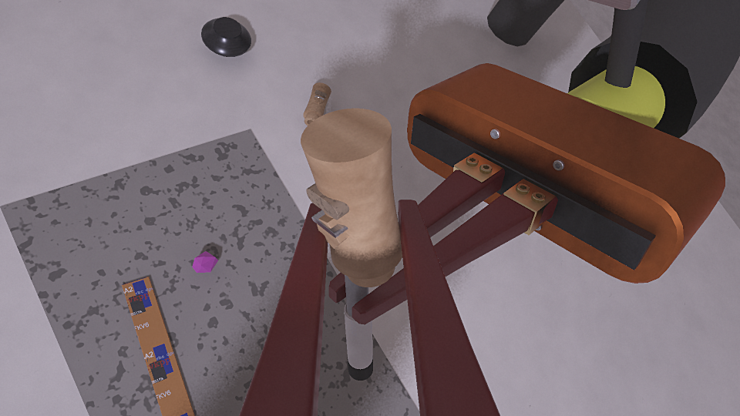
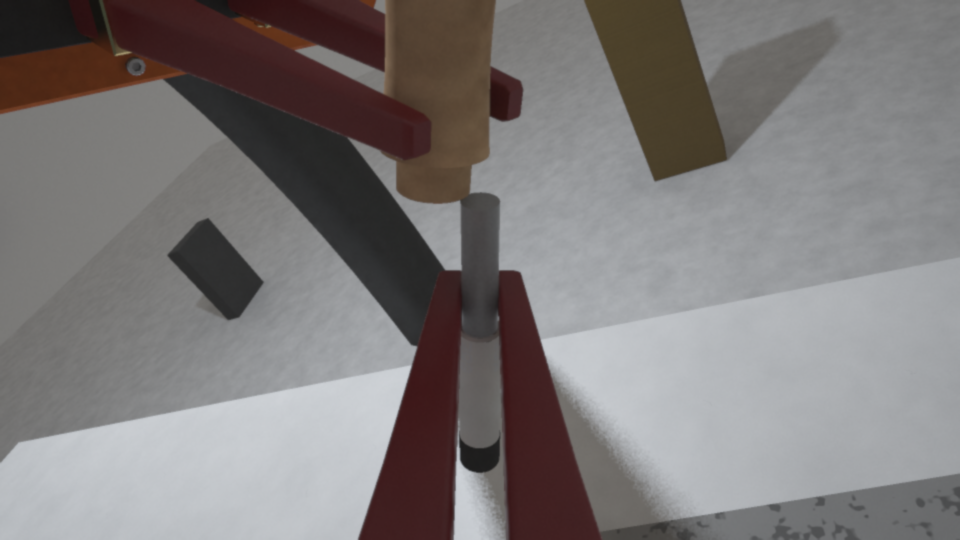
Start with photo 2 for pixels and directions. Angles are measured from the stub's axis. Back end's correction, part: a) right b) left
b
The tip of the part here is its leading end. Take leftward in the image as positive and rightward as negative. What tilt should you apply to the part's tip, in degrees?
-4.2°
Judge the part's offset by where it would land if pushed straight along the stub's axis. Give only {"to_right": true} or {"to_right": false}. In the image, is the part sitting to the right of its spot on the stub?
{"to_right": false}
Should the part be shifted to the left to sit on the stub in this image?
No
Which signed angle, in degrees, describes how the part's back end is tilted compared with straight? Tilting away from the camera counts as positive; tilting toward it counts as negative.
+4.7°
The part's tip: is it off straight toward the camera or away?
Toward, by 4.7°.
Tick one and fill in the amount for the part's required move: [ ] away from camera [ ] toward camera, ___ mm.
Toward camera, 3.0 mm
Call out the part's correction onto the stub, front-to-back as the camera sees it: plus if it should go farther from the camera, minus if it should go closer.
-3.0 mm
